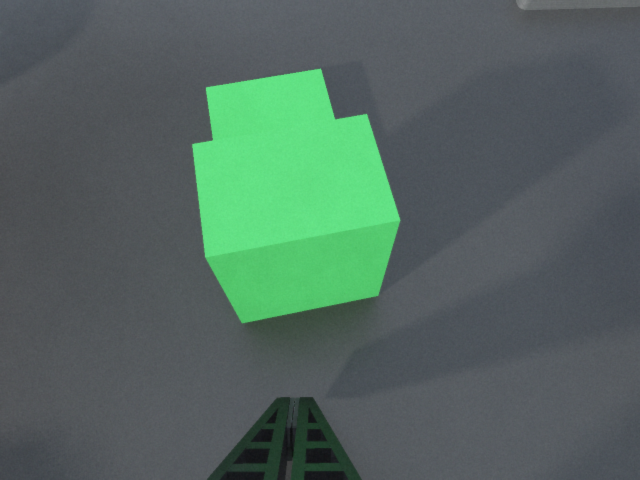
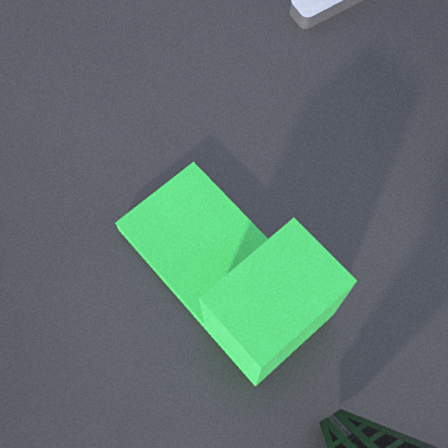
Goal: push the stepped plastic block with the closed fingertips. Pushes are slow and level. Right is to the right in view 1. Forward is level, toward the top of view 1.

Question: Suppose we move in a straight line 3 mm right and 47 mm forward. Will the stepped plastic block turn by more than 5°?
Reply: No.

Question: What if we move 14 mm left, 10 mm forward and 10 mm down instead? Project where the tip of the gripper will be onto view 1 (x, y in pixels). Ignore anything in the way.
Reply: (259, 386)

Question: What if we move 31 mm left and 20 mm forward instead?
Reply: (208, 354)
